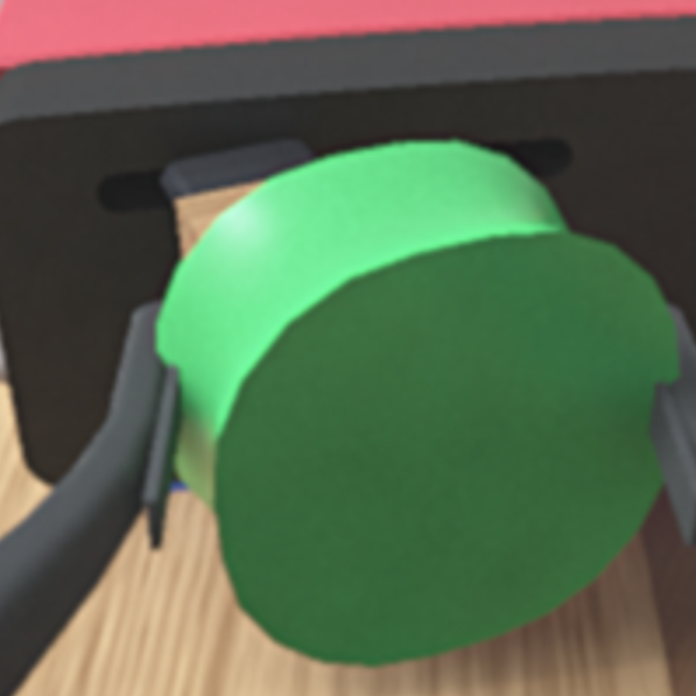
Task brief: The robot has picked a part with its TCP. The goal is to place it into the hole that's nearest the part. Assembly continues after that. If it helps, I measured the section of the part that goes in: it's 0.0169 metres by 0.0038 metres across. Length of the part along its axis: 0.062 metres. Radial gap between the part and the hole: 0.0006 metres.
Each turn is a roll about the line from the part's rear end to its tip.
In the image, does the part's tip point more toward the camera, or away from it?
away
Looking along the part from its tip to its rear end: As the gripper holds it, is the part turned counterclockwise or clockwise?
clockwise
